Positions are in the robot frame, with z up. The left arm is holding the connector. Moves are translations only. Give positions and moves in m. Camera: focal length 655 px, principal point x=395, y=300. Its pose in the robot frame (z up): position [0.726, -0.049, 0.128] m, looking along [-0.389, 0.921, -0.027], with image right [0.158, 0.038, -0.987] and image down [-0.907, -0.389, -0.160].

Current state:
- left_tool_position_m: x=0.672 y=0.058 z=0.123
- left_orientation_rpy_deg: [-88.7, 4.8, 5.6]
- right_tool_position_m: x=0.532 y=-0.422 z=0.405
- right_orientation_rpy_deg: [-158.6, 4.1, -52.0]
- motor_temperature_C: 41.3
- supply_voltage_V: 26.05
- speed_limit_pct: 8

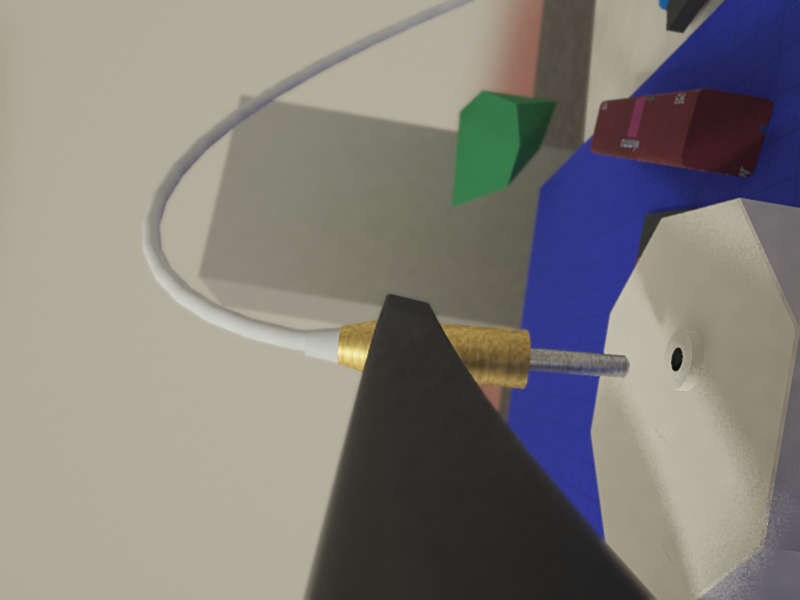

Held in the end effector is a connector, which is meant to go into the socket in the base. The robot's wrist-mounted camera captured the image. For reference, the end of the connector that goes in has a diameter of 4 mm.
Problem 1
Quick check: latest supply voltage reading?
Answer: 26.05 V
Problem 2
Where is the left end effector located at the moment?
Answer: x=0.672 y=0.058 z=0.123
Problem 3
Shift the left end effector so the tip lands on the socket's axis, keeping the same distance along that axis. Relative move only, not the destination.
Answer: x=0.003 y=0.000 z=0.000
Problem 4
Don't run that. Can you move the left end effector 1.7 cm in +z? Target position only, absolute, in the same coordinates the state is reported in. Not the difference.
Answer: x=0.672 y=0.058 z=0.140
